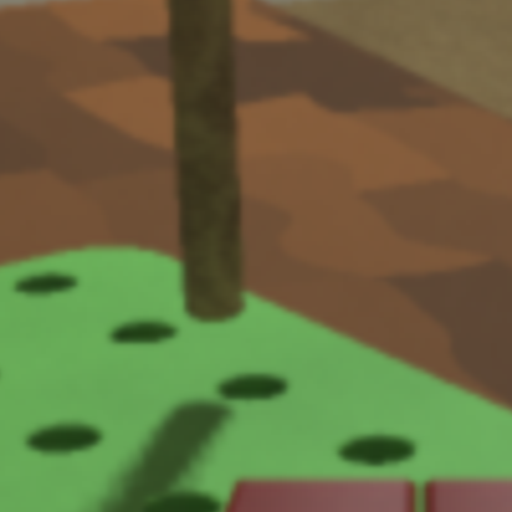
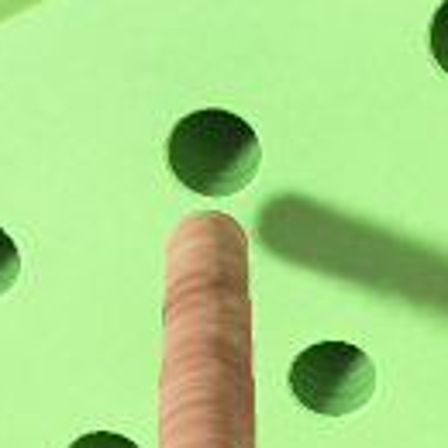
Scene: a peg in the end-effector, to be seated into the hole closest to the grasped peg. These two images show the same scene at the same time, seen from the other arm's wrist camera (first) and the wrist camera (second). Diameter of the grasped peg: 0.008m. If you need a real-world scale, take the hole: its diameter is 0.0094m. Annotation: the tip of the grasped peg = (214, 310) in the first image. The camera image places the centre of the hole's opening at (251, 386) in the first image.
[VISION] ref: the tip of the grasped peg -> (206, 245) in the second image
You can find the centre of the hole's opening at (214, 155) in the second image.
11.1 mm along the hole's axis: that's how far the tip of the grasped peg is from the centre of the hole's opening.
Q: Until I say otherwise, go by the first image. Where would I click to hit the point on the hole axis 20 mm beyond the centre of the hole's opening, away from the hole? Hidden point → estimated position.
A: (245, 242)
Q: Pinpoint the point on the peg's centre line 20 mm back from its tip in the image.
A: (207, 168)
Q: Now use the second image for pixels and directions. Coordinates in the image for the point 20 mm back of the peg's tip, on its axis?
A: (206, 348)
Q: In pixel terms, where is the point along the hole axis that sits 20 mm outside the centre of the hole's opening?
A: (191, 242)
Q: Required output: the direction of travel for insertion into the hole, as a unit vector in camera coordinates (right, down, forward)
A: [0.11, -0.57, 0.82]
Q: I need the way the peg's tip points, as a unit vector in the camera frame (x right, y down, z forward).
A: [0.00, -0.57, 0.82]
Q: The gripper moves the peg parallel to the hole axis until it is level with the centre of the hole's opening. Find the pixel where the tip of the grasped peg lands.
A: (218, 197)
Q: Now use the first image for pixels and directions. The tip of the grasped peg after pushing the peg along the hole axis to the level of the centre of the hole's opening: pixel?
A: (218, 390)
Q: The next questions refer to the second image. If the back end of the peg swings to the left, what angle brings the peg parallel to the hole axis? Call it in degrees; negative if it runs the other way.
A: +6.0
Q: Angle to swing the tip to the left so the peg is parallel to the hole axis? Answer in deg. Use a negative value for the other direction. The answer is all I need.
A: -6.0
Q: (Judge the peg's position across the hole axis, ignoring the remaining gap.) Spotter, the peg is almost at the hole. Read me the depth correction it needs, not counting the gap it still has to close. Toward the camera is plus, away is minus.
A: +4 mm
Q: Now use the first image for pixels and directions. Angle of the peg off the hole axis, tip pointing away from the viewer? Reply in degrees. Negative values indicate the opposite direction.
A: +6.1
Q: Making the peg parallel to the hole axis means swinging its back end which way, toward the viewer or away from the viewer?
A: Away
